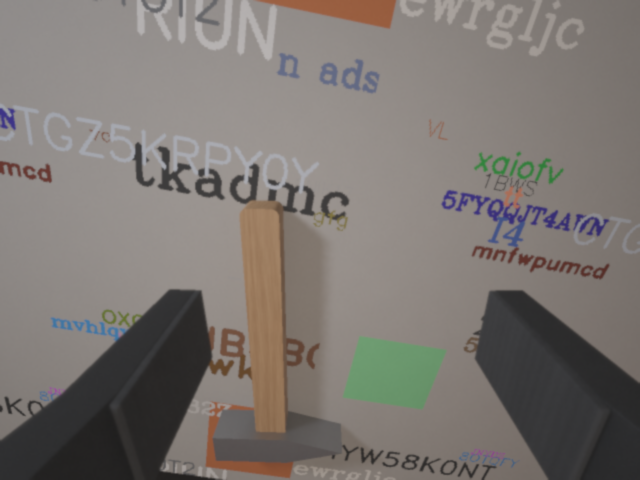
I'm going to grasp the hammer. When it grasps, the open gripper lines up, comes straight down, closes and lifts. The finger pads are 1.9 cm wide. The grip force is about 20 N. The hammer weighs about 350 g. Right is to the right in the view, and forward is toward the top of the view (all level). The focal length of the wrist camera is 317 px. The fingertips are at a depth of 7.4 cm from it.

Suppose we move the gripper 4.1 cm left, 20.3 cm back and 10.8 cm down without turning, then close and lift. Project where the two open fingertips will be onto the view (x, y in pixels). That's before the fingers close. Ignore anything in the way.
[236, 453] and [317, 454]

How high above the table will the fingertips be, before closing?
0.8 cm

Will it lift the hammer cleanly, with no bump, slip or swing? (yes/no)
no

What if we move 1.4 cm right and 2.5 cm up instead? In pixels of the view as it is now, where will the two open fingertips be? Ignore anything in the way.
[238, 417] and [635, 421]
